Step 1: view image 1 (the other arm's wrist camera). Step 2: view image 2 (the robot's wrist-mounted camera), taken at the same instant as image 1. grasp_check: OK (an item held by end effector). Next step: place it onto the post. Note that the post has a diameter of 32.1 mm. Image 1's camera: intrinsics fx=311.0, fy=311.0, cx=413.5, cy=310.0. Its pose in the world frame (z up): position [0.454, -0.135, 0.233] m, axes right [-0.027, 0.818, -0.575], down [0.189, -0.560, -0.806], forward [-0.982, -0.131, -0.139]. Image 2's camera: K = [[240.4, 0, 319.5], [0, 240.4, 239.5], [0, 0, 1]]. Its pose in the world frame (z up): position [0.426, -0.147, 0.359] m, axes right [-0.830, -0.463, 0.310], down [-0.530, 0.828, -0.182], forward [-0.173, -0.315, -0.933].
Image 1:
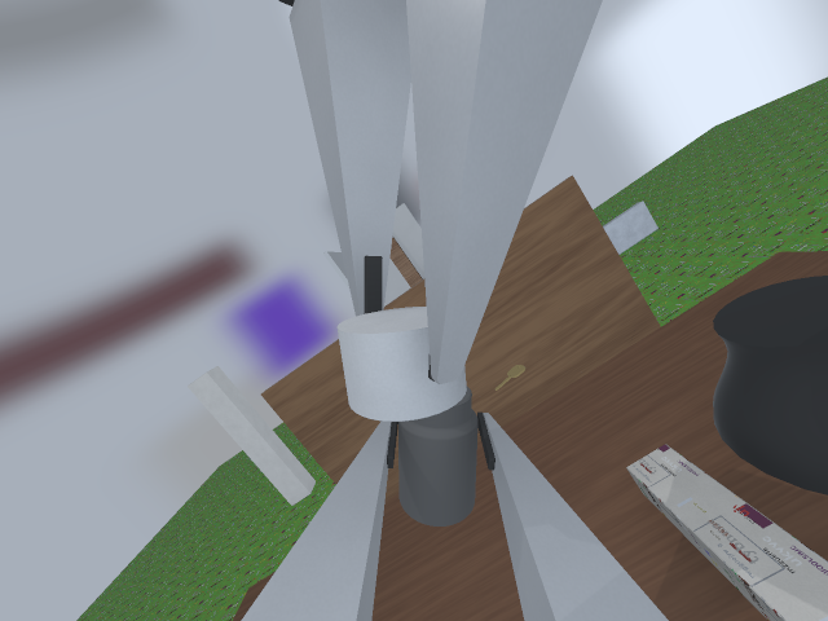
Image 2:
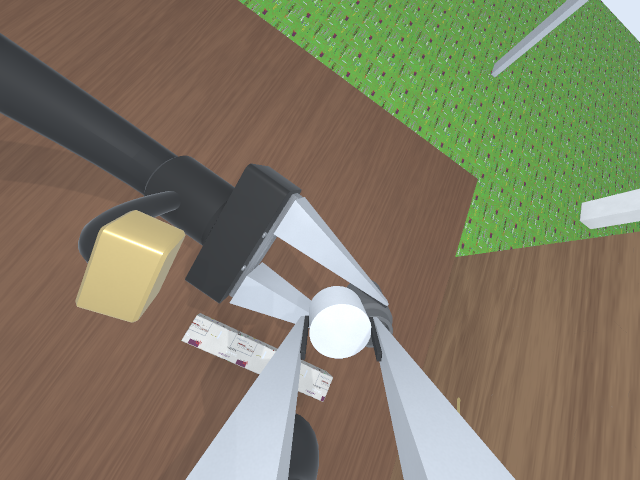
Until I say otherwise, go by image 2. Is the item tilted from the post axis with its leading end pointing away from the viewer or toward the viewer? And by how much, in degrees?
3.5° away

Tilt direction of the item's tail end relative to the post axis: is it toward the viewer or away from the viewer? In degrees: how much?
3.5° toward

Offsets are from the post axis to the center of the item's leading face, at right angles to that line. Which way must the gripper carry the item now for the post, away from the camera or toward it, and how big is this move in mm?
Away from the camera, 43.0 mm.

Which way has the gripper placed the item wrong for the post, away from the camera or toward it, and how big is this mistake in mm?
Toward the camera, 43.0 mm.

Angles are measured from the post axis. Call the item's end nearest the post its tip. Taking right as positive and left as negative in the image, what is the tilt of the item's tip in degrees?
-5.0°
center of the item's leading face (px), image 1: (407, 391)
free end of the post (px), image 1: (438, 389)
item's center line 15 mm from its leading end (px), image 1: (402, 345)
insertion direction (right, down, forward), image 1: [0.00, 0.98, 0.19]
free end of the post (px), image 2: (373, 332)
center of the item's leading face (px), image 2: (335, 310)
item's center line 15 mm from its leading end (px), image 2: (338, 323)
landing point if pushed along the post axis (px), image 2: (334, 293)
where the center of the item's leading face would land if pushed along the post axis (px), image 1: (408, 453)

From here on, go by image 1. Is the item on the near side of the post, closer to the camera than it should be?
Yes

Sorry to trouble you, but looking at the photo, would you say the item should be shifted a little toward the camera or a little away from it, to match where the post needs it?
away
